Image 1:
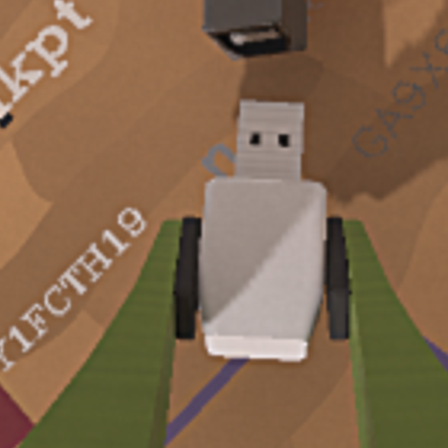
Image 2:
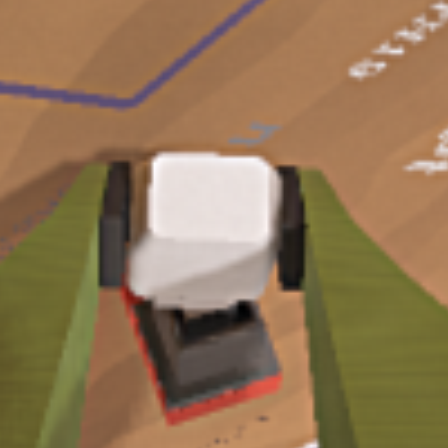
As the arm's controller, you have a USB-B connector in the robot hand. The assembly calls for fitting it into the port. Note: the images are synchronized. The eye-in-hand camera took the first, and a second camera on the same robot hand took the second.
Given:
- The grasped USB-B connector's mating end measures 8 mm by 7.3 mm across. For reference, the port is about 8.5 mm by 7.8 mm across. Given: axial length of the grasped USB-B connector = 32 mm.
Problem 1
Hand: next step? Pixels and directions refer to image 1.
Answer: Tilt the USB-B connector's rear end 3° right and 7° away from the camera, pivoting on its tip. Turn it 21° counterclockwise, as seen from its rear end. Shift the USB-B connector 2 mm left and 1 mm away from the camera. Then slide it straight in.
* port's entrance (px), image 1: (255, 42)
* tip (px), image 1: (272, 114)
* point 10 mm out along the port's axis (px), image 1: (254, 109)
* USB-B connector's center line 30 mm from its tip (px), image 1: (257, 329)
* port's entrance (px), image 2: (208, 300)
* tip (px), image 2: (190, 277)
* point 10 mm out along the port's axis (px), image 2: (210, 271)
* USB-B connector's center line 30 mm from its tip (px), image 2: (208, 204)
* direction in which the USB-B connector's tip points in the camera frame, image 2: [-0.08, 0.28, 0.96]
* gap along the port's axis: 11 mm
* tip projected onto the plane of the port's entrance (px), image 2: (189, 310)
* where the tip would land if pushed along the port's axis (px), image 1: (272, 38)

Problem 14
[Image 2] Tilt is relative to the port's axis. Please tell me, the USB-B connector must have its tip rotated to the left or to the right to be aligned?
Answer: To the right.

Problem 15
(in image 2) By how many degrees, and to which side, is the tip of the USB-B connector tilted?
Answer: 3° to the left
